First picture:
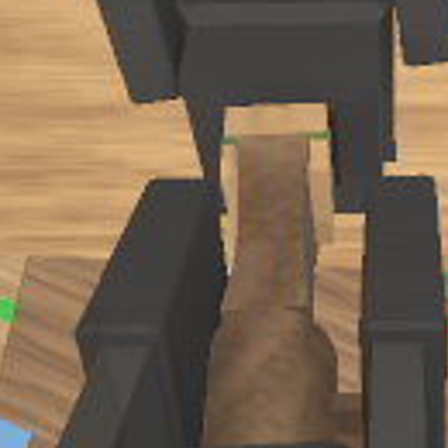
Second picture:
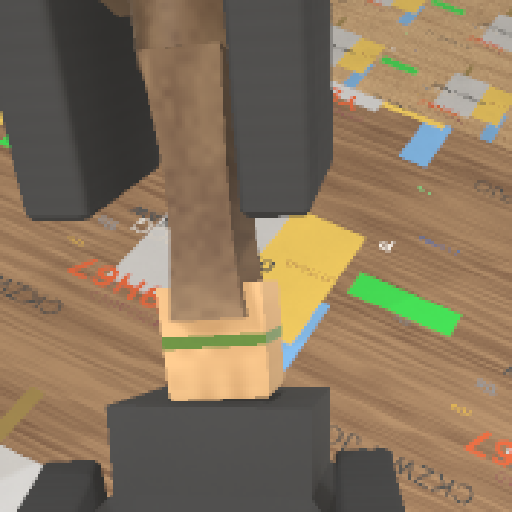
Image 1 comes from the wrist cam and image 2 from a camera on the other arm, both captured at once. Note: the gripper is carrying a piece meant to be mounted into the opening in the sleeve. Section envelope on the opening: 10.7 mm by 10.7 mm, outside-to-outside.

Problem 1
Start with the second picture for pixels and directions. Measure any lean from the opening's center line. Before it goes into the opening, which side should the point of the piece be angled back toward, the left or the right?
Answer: It should be angled back toward the left.
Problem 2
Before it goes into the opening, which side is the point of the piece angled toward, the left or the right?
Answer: It's angled toward the right.
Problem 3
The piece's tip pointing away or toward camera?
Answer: away
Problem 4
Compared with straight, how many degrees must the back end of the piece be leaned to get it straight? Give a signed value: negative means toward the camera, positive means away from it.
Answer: +2°
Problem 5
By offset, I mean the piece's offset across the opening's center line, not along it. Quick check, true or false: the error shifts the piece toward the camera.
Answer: True
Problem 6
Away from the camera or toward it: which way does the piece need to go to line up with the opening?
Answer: away
